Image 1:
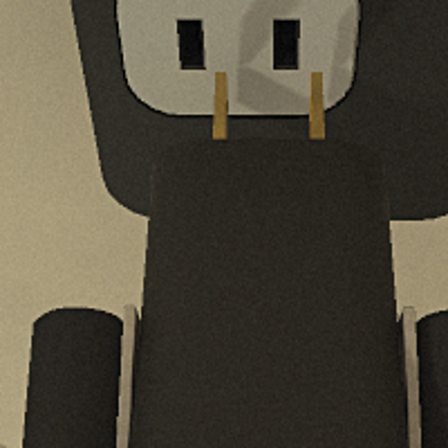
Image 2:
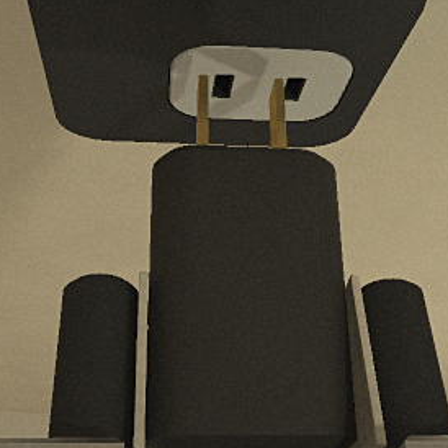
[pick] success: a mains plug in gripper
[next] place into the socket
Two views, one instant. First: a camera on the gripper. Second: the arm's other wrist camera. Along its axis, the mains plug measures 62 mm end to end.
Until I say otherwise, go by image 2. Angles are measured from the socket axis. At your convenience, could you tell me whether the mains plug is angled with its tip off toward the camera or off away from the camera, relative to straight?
Away
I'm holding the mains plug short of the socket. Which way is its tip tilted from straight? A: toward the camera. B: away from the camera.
B
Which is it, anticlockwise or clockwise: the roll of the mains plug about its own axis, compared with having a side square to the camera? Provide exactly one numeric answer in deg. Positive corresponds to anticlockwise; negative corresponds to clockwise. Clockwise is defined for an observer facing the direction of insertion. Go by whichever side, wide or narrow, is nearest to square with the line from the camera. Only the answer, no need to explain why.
-7.5
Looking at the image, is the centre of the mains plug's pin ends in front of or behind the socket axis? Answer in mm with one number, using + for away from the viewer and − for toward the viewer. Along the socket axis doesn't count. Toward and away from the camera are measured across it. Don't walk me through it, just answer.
-5.4
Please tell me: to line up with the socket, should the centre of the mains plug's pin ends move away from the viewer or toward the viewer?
Away
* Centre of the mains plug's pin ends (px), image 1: (268, 86)
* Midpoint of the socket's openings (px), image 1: (238, 45)
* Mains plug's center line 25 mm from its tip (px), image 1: (268, 235)
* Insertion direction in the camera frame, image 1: [0.01, -0.80, 0.60]
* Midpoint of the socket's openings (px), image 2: (258, 88)
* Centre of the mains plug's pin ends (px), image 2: (239, 85)
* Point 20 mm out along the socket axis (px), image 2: (260, 191)
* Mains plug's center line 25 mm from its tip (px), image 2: (242, 219)
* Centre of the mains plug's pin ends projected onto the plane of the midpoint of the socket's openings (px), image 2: (239, 72)
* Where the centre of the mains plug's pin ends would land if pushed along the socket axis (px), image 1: (268, 74)
